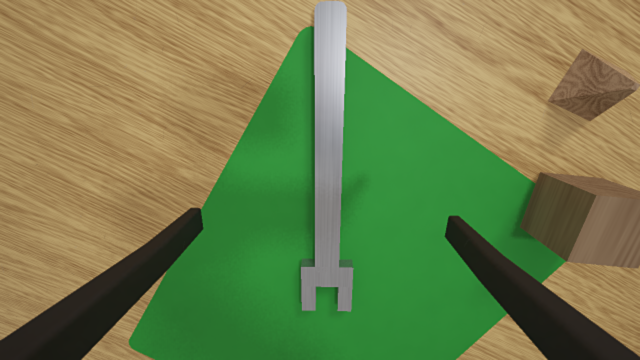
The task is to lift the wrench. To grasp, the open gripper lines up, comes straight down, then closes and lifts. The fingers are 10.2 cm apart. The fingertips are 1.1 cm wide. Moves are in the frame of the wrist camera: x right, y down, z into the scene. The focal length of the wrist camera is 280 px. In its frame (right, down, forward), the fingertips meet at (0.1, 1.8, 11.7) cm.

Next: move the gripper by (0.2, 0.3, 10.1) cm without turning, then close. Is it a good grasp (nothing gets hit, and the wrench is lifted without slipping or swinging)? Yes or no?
Yes
